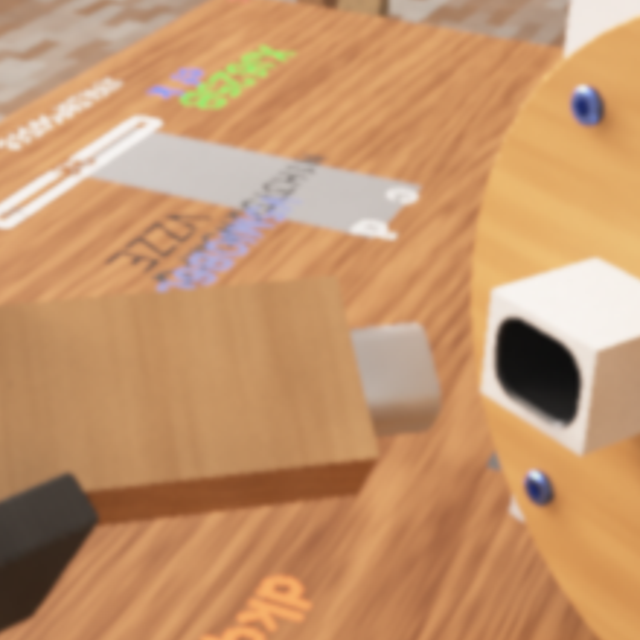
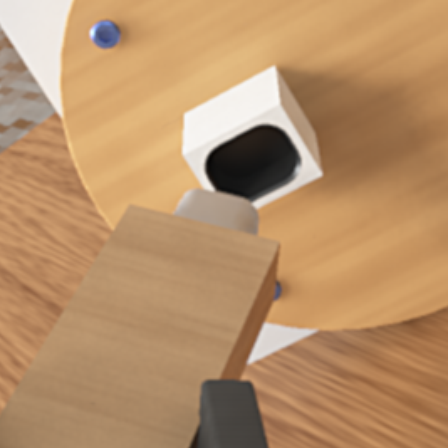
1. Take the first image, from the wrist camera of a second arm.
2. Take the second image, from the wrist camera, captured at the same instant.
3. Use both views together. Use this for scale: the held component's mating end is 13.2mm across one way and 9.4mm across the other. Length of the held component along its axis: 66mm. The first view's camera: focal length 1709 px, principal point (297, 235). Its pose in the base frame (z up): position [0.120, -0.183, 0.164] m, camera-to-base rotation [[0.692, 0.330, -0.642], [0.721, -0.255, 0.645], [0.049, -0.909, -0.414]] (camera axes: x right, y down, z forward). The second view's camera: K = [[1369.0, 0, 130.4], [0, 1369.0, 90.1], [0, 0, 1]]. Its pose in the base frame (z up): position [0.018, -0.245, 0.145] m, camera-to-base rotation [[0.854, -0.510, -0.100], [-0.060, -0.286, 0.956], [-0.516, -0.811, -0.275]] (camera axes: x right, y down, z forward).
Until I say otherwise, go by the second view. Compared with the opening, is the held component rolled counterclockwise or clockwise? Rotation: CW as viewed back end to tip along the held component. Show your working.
Across its tip, its midline runs from (184, 206) to (257, 224)
Matched to the opening, that would run from (190, 224) to (252, 204)
So it's rolled about 35° clockwise
So: Clockwise

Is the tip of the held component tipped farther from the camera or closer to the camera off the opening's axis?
Closer

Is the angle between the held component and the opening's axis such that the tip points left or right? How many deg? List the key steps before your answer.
Tip at (221, 214)
50 mm back along its center line: (110, 428)
If it were straight, that would be at (223, 383)
The difference has a component of 116.8 px left
At about 7.53 px/mm, that's 116.8 / 7.53 = 15.5 mm
Its back end leans asin(15.5 / 50) = 18° that way, so its tip points right
So: Right, 18°

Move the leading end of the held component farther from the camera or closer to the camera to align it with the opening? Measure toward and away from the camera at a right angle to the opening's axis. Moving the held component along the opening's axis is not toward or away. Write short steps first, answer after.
The second view: tip at (221, 214), opening at (252, 164)
The first view: tip at (424, 377), opening at (536, 371)
Let g be the gap along the axis, d the offset away from the second view's camera, and s the offset to the right in the second view
s ≈ -5.6 mm
In the second view it looks 7.9 mm out along the axis: 0.4 g + 0.91 d + 0.03 s = 7.9
In the first view it looks 13.5 mm out along the axis: 0.77 g + 0.58 d - 0.26 s = 13.5
Solving: g = 13.4 mm, d = 3.0 mm
So: Closer

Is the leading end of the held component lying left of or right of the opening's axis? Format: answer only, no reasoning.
Left

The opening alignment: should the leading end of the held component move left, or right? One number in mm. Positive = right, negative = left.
5.6
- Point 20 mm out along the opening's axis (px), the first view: (416, 413)
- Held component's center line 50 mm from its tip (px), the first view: (27, 418)
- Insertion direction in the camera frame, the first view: [0.81, -0.21, 0.55]
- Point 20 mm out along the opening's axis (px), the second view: (256, 215)
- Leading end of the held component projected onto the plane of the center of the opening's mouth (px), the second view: (220, 180)
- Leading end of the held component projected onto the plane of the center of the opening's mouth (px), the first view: (503, 350)

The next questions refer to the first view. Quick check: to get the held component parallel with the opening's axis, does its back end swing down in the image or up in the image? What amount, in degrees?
Down, 12°

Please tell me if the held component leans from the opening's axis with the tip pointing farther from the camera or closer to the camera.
Closer

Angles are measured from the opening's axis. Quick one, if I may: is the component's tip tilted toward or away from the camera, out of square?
Toward
